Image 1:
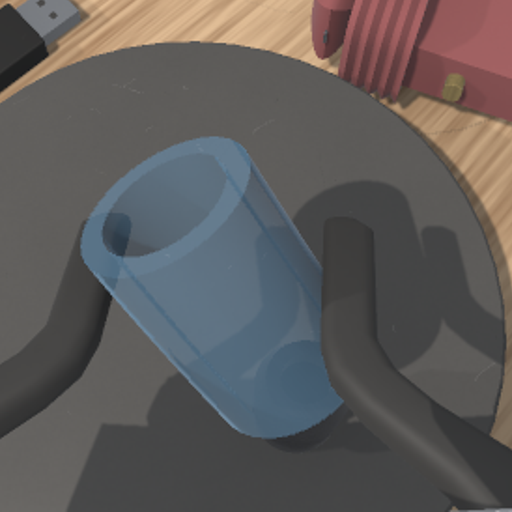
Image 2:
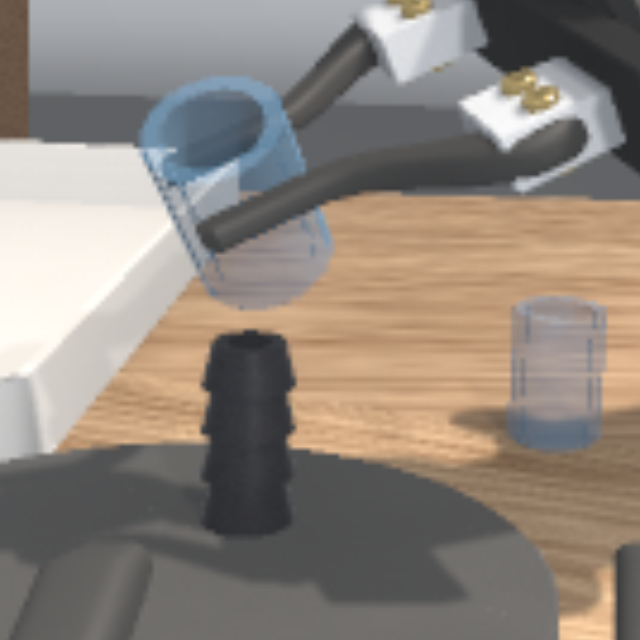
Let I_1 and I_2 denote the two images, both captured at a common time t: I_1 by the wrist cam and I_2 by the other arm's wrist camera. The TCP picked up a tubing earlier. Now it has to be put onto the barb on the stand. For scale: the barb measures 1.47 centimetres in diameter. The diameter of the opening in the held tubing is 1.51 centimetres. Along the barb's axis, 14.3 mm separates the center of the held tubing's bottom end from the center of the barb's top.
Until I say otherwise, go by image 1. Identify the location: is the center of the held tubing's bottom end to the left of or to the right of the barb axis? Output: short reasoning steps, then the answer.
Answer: Bottom at x=290, y=369, barb at x=306, y=378
Gap along the axis ≈ 14.3 mm
Pushed straight on, it lands at x=285, y=390
Its miss has a component of 21.3 px left
Scale that way ≈ 7.18 px/mm
Offset = 21.3 / 7.18 = 3.0 mm
=> Left
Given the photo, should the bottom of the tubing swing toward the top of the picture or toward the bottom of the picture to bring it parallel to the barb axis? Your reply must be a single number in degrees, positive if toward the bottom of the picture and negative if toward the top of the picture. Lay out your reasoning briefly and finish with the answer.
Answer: Bottom at x=290, y=369
20 mm back along its center line: x=209, y=265
If it were straight, that would be at x=300, y=327
The difference has a component of 69.8 px toward the top of the picture
At about 8.98 px/mm, that's 69.8 / 8.98 = 7.8 mm
Its top leans asin(7.8 / 20) = 23° that way, so its bottom points toward the bottom of the picture
=> -23
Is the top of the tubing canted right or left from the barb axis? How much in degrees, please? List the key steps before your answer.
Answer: Bottom at x=290, y=369
20 mm back along its center line: x=209, y=265
If it were straight, that would be at x=300, y=327
The difference has a component of 94.2 px left
At about 9.54 px/mm, that's 94.2 / 9.54 = 9.9 mm
Its top leans asin(9.9 / 20) = 30° that way, so its bottom points right
=> Left, 30 degrees
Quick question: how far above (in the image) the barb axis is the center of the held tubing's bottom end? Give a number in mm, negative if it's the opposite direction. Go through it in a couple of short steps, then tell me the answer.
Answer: Bottom at x=290, y=369, barb at x=306, y=378
Gap along the axis ≈ 14.3 mm
Pushed straight on, it lands at x=285, y=390
Its miss has a component of 12.1 px toward the bottom of the picture
Scale that way ≈ 6.85 px/mm
Offset = 12.1 / 6.85 = 1.8 mm
=> -1.8
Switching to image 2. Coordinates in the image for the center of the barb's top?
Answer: x=249, y=341
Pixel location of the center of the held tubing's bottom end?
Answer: x=266, y=257
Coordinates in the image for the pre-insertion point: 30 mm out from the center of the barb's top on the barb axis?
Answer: x=252, y=153
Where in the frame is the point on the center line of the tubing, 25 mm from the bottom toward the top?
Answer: x=221, y=150
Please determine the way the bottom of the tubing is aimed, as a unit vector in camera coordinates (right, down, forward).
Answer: [0.09, 0.64, 0.76]
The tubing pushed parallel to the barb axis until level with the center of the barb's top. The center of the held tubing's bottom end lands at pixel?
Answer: x=265, y=346
